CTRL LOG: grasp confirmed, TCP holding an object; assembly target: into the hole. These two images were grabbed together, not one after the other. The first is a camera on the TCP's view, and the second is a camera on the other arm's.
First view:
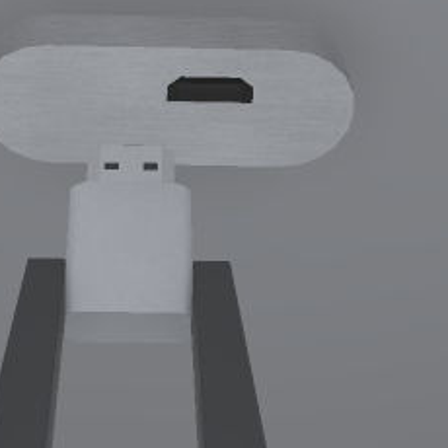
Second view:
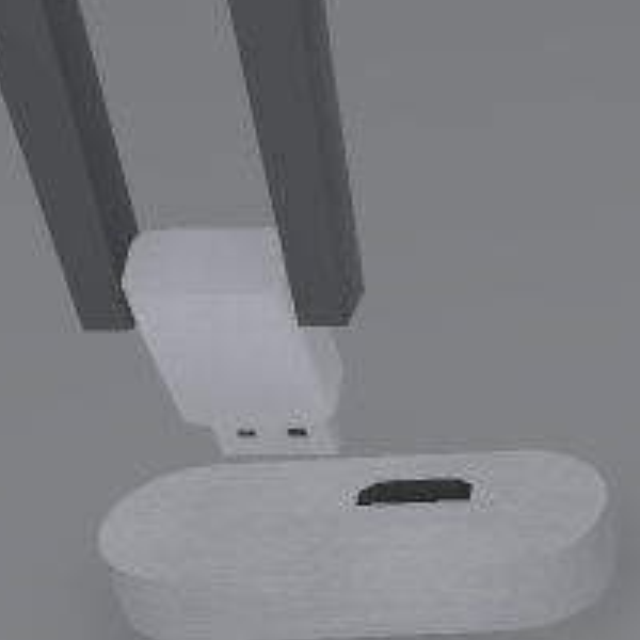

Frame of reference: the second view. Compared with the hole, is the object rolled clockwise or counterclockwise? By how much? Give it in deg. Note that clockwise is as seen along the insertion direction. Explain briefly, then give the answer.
Across its tip, its midline runs from [228, 442] to [341, 440]
Matched to the hole, that would run from [227, 443] to [341, 439]
So it's rolled about 1° clockwise
So: 1° clockwise
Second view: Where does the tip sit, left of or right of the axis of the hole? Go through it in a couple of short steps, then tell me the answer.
Tip at [284, 441], hole at [415, 491]
Gap along the axis ≈ 11.7 mm
Pushed straight in, it lands at [307, 518]
Its miss has a component of 111.5 px left
Scale that way ≈ 8.03 px/mm
Offset = 111.5 / 8.03 = 13.9 mm
So: Left
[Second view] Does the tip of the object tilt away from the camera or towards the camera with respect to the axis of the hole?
Away
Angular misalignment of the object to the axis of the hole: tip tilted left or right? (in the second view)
Right
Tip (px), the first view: [131, 152]
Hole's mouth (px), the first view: [210, 89]
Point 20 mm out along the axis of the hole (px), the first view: [213, 162]
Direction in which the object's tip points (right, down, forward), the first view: [-0.01, -0.79, 0.61]
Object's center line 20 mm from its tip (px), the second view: [236, 330]
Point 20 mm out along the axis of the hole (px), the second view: [381, 356]
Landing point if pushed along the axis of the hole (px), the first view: [133, 111]
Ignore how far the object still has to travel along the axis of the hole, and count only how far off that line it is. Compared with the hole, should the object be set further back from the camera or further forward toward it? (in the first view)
Further forward
